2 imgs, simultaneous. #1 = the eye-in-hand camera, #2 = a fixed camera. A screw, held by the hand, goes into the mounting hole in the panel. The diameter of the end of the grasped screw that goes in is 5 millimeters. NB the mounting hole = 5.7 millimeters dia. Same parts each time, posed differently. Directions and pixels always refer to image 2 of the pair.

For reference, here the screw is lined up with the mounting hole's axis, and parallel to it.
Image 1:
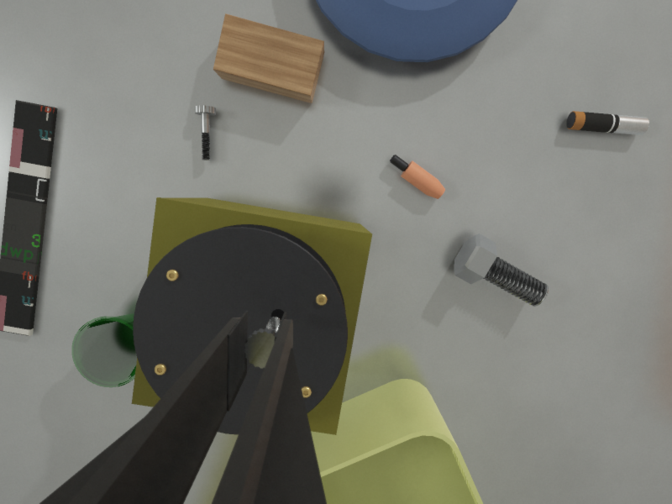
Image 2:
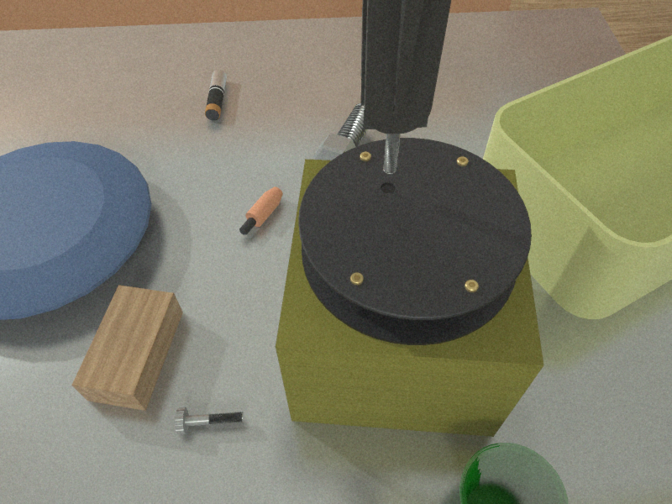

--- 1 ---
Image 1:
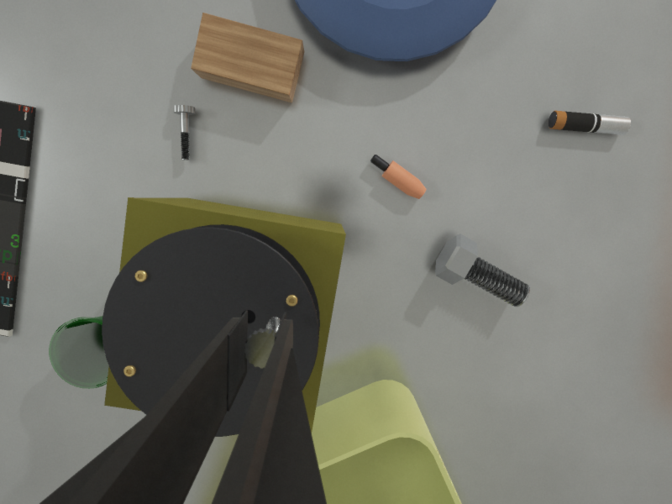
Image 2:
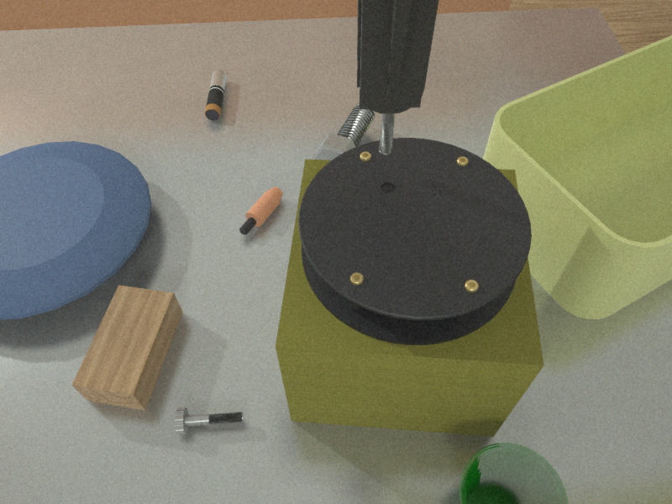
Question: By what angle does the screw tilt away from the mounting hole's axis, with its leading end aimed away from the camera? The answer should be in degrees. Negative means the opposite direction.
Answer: 0
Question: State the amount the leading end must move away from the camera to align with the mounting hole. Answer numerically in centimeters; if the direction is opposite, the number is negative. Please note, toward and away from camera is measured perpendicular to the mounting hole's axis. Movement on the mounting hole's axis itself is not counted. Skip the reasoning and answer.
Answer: -1.15
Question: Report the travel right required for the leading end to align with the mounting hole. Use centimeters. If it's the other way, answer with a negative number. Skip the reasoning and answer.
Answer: 0.24
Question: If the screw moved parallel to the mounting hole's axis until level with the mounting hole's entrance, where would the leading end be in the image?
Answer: (383, 166)
